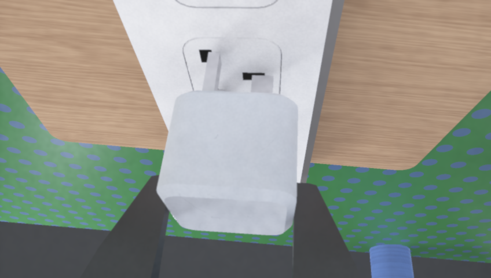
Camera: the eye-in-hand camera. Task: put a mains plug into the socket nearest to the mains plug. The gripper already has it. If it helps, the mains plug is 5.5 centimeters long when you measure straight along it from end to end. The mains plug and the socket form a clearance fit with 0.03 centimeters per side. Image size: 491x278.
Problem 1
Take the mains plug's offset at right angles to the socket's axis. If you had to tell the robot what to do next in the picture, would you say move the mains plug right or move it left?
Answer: I'd say move it left.
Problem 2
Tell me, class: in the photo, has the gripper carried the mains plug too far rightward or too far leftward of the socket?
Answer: It has carried it too far rightward.
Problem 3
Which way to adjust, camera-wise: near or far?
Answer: Far.
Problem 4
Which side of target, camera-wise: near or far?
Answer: Near.
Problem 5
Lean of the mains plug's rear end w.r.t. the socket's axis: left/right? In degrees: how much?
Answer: left, 1°
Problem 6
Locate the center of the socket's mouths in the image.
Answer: (234,76)
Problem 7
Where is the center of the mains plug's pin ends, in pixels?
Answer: (243,77)
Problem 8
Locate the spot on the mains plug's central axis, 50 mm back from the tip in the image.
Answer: (230,201)
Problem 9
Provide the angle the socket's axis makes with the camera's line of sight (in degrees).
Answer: 51°
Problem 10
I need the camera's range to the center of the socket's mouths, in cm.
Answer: 15.3 cm
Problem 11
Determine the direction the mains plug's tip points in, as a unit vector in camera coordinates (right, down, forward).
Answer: [0.08, -0.87, 0.49]
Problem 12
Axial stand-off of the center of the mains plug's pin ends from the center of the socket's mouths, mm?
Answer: 1.7 mm
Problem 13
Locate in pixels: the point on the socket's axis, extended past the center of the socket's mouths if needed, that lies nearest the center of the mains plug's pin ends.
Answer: (234,79)
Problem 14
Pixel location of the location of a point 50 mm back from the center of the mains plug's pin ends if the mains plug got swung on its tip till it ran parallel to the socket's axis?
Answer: (232,200)
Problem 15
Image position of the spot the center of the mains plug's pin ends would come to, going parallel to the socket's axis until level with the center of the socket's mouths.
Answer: (243,73)
